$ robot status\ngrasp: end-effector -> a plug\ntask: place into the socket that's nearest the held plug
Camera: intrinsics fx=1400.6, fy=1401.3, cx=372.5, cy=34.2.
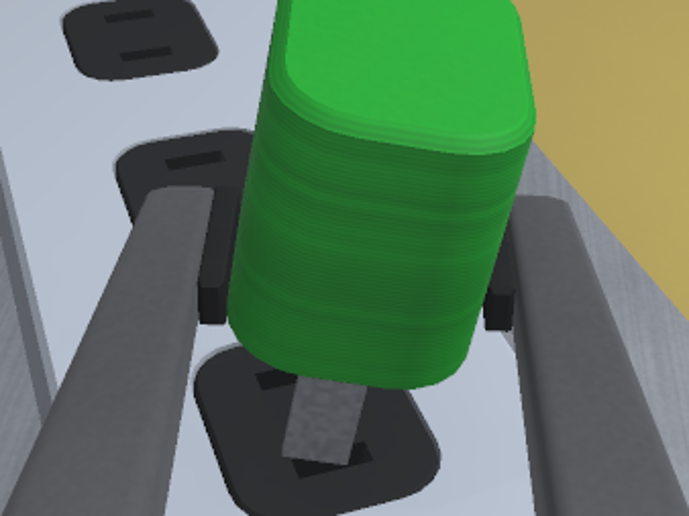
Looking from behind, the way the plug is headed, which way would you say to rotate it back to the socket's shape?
Counterclockwise.

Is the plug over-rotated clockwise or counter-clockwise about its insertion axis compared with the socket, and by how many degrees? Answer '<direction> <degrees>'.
clockwise 20

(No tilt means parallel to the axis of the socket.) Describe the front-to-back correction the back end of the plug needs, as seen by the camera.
Leaning away from the camera

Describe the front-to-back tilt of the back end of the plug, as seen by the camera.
Leaning toward the camera

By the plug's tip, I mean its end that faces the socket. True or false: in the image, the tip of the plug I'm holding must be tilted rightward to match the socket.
True

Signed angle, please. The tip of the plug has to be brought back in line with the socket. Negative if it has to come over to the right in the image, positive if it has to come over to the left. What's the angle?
-9°
